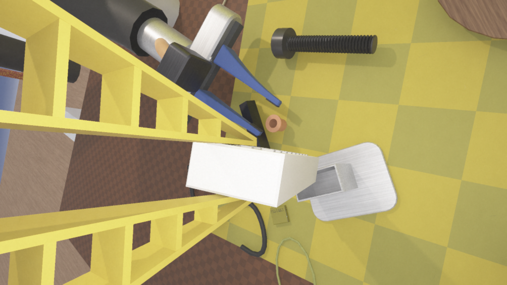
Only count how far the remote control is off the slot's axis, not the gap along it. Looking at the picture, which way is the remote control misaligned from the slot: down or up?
Up
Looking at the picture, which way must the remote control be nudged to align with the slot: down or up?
Down
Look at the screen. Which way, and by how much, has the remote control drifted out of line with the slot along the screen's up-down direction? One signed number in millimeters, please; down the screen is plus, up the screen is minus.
-16.1 mm
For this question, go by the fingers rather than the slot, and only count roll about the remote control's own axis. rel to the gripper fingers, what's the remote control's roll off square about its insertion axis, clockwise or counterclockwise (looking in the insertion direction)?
clockwise
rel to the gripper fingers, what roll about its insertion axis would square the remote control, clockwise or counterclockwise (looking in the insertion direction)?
counterclockwise
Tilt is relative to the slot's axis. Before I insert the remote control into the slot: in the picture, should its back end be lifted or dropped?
Lifted
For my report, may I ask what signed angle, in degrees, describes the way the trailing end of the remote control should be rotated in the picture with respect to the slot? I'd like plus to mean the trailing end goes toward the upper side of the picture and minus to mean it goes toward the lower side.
+2°
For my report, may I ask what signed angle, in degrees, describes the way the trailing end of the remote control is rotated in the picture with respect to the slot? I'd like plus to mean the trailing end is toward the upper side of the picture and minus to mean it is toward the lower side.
-2°
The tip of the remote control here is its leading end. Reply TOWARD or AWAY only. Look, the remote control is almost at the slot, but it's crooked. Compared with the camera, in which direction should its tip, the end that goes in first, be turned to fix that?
TOWARD
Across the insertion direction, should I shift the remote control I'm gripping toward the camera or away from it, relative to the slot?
I should shift it toward the camera.
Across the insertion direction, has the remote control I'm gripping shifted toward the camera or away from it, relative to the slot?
It has shifted away from the camera.
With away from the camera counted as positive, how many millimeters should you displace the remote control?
-9.7 mm
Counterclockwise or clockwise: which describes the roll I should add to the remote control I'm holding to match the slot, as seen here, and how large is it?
Counterclockwise, 26°.
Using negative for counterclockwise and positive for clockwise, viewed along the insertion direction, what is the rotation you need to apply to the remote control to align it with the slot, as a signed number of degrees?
-26°
